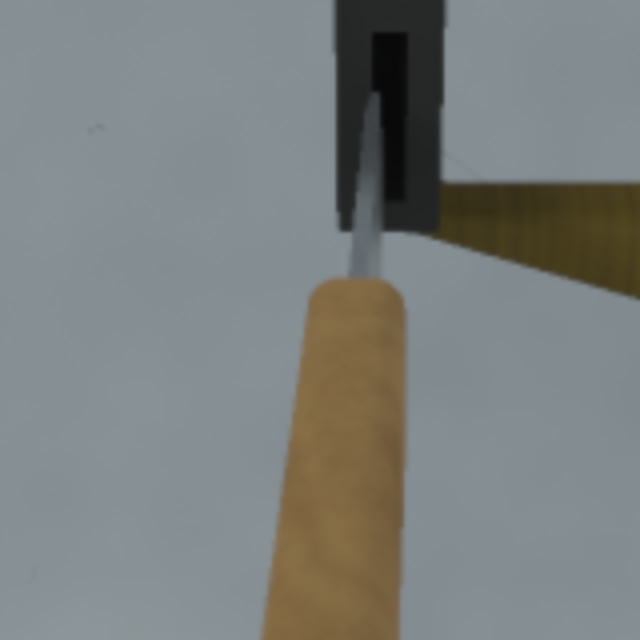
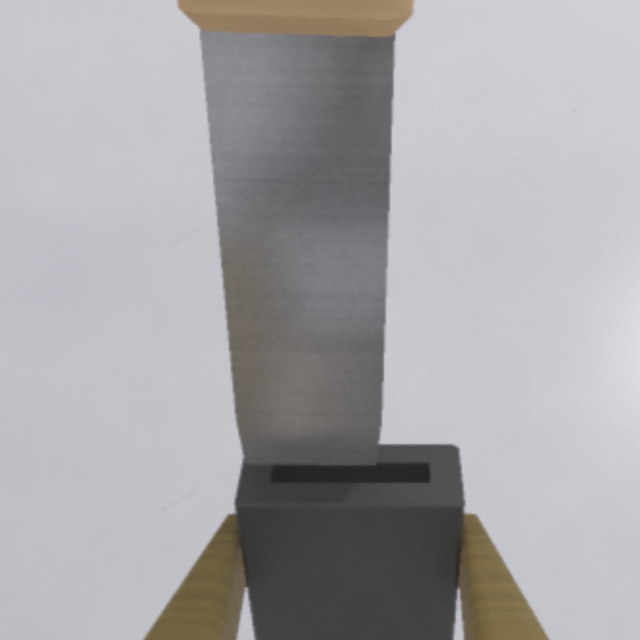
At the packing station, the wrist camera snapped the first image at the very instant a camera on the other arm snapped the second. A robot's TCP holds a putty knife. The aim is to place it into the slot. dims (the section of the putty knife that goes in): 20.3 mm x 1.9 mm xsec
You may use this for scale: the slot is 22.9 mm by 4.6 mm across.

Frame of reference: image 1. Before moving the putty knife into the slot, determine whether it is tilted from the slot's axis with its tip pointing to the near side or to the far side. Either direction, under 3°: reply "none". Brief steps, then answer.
If it were straight, the putty knife would be seen about 23° from end-on
It's seen about 22° from end-on
Its back end leans 23 - 22 = 1° to the near side, so its tip points to the far side
Answer: none

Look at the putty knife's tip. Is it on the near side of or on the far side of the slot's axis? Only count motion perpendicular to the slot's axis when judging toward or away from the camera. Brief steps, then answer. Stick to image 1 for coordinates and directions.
Image 1: tip at [375, 163], slot at [389, 119]
Image 2: tip at [310, 462], slot at [350, 472]
Let g be the gap along the axis, d the offset away from image 1's camera, and s the offset to the right in image 1
s ≈ -1.8 mm
In image 1 it looks 5.6 mm out along the axis: 0.38 g + 0.93 d + 0.01 s = 5.6
In image 2 it looks 1.6 mm out along the axis: 0.76 g + 0.02 d - 0.65 s = 1.6
Solving: g = 0.4 mm, d = 5.9 mm
Answer: Far side

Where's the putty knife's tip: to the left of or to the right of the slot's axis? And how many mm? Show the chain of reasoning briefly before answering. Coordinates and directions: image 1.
Tip at [375, 163], slot at [389, 119]
Gap along the axis ≈ 0.4 mm
Pushed straight in, it lands at [375, 162]
Its miss has a component of 14.0 px left
Scale that way ≈ 7.67 px/mm
Offset = 14.0 / 7.67 = 1.8 mm
Answer: Left, 1.8 mm

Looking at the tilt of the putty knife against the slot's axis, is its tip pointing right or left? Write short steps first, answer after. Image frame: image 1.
Tip at [375, 163]
50 mm back along its center line: [361, 340]
If it were straight, that would be at [377, 352]
The difference has a component of 15.9 px left
At about 9.24 px/mm, that's 15.9 / 9.24 = 1.7 mm
Its back end leans asin(1.7 / 50) = 2° that way, so its tip points right
Answer: Right
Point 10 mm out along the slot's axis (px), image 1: [390, 150]
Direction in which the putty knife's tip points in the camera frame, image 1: [0.02, -0.58, 0.81]
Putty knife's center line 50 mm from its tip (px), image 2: [300, 105]
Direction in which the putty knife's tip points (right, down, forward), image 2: [-0.03, 0.80, 0.61]
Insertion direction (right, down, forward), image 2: [0.00, 0.77, 0.63]
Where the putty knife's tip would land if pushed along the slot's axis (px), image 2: [310, 465]
